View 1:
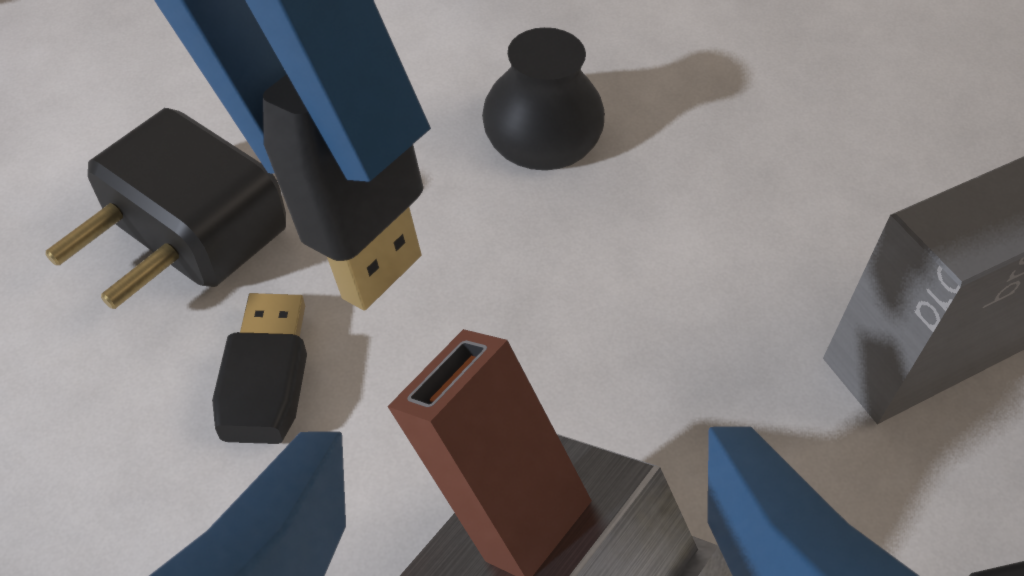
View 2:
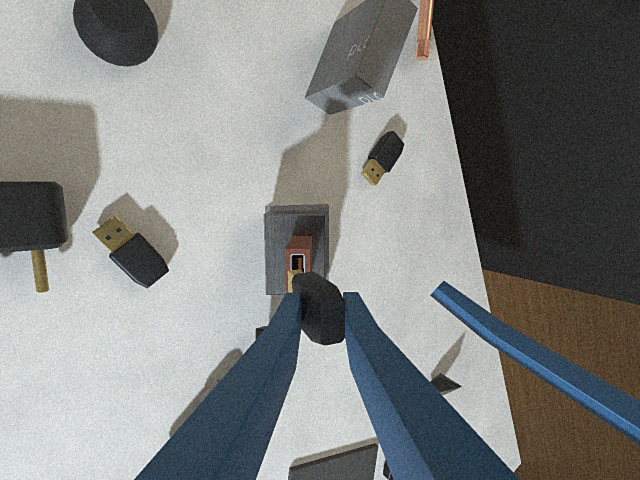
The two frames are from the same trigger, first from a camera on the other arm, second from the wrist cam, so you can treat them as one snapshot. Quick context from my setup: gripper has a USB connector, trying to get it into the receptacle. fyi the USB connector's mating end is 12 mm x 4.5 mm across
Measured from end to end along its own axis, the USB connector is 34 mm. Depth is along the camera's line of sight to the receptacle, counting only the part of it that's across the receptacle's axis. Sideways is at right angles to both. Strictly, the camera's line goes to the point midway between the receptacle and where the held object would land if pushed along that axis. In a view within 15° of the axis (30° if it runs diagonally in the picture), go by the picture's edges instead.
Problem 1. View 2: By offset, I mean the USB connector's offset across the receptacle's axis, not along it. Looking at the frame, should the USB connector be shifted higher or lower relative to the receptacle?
Higher
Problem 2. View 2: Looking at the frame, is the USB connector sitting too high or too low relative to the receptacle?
Too low
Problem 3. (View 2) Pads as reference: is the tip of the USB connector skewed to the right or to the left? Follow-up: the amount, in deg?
Left, 22°
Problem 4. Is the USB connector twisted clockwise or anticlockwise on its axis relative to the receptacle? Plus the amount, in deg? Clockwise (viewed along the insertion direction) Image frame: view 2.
Anticlockwise, 1°
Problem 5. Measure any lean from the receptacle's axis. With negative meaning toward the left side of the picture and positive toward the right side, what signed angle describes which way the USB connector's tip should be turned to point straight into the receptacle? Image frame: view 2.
+22°
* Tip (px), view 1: x=382, y=277
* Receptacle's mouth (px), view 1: x=447, y=372
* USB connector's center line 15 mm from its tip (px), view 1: x=358, y=198
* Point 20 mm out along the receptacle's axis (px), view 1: x=386, y=267
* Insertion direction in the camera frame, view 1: [0.39, 0.77, 0.51]
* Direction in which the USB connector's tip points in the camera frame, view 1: [0.11, 0.66, 0.75]
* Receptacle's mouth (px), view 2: x=297, y=270
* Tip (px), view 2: x=294, y=286
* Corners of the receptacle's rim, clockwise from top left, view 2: x=291, y=255, x=303, y=255, x=303, y=284, x=292, y=284
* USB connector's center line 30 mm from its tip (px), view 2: x=326, y=316
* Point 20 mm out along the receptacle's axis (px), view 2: x=294, y=283
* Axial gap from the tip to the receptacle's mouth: 19.2 mm
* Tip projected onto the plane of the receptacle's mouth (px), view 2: x=297, y=273
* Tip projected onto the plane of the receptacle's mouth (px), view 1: x=441, y=378
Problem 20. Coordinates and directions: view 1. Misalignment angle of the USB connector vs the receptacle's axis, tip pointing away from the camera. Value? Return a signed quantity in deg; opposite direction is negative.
20
